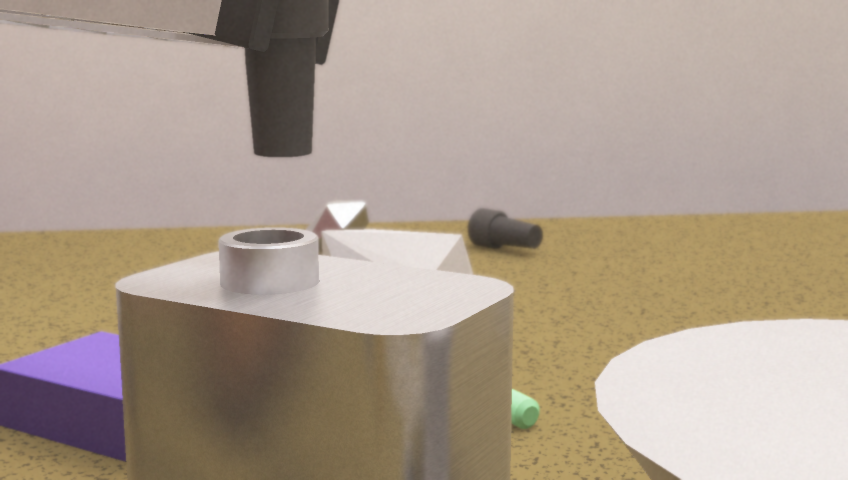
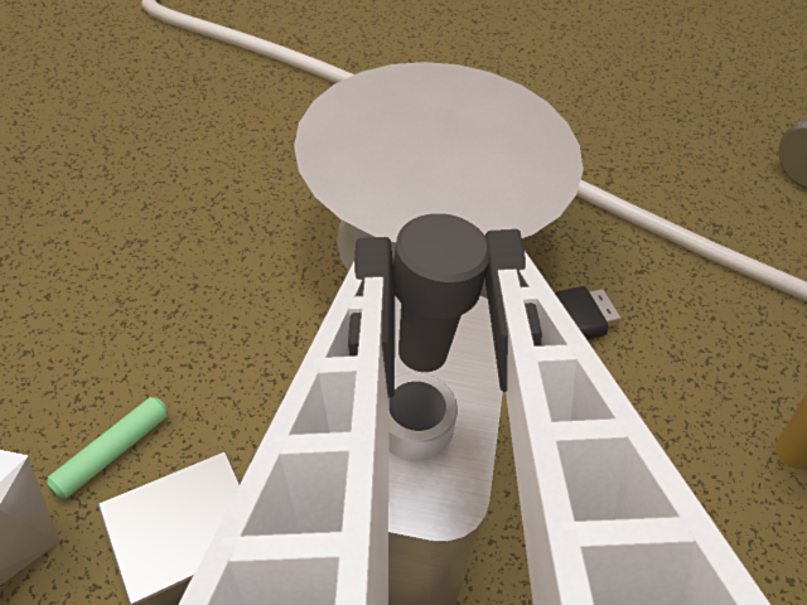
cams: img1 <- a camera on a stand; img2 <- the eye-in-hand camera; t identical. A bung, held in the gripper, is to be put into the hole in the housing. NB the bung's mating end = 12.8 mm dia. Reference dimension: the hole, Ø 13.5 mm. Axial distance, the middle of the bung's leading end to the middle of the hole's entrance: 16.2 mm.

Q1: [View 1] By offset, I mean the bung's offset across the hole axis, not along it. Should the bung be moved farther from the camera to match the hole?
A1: Yes
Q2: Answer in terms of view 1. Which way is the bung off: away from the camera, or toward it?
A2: toward
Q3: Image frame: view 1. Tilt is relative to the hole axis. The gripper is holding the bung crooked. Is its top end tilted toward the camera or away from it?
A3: toward
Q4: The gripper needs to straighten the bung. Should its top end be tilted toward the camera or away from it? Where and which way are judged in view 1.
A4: away
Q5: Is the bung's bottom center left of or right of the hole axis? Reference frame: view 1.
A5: right
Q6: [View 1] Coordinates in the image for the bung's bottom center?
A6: (283, 152)
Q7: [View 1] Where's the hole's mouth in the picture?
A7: (268, 236)
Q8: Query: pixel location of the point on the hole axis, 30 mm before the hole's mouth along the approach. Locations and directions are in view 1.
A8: (263, 77)
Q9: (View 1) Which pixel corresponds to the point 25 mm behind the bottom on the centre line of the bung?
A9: (279, 16)
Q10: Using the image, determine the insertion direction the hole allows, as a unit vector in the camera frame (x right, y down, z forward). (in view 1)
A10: [0.00, 0.98, 0.20]
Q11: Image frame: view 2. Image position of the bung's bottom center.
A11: (422, 352)
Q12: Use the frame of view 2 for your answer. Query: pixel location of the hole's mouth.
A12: (417, 405)
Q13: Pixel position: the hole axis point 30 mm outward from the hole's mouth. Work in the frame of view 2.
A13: (428, 326)
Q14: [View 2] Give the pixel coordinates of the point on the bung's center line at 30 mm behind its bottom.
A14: (441, 257)
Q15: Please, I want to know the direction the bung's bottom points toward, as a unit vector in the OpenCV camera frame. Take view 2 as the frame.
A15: [-0.10, 0.64, 0.76]
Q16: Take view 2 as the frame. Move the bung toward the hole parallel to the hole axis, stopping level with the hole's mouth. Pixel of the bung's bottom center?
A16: (417, 392)
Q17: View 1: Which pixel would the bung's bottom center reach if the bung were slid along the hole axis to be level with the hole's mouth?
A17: (285, 237)
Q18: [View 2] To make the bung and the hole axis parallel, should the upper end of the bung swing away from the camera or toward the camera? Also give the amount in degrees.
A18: toward, 1.2°
